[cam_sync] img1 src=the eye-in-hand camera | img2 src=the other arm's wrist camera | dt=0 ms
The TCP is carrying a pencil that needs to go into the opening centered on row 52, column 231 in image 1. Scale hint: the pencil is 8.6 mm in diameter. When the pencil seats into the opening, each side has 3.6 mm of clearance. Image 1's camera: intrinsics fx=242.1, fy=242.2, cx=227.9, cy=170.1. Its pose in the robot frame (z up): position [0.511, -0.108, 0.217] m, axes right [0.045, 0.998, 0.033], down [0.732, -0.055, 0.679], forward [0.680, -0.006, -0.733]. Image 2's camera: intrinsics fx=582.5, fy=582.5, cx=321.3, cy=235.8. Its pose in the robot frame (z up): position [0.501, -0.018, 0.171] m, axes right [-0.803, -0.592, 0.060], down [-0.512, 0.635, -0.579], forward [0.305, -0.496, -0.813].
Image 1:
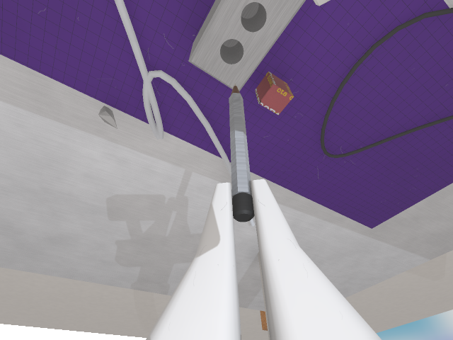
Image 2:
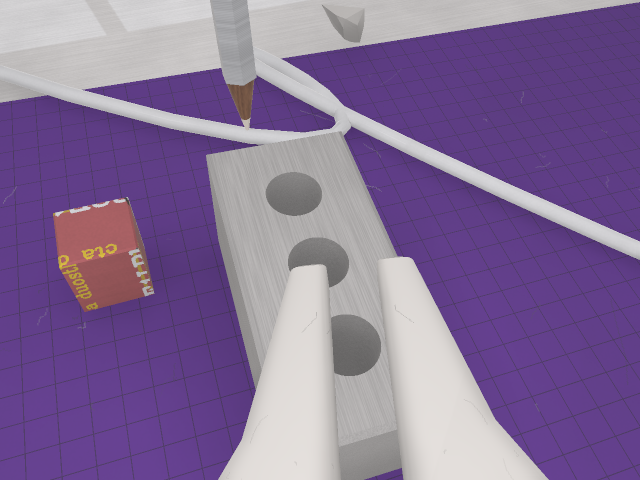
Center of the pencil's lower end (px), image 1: [235, 84]
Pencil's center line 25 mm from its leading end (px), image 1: [236, 106]
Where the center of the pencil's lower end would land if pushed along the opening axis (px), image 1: [233, 75]
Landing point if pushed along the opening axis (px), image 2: [249, 168]
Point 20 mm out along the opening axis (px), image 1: [233, 62]
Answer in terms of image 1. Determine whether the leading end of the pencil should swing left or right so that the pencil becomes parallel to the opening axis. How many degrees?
1.9° left
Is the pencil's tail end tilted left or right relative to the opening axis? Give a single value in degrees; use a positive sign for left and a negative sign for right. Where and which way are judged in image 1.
1.9
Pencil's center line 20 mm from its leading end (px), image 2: [237, 63]
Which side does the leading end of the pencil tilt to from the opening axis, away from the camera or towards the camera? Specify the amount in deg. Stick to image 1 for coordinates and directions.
6.4° towards
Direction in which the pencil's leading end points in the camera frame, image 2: [0.02, 0.65, 0.76]
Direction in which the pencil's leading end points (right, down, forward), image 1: [-0.02, -0.76, 0.65]
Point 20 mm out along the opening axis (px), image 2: [295, 142]
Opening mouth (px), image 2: [294, 193]
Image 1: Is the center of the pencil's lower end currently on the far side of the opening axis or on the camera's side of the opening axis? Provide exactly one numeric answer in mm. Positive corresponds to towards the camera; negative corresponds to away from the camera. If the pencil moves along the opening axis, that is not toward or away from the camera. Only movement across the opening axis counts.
-15.4
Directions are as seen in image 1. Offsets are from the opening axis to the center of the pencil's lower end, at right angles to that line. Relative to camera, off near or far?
Far
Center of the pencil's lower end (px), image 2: [247, 129]
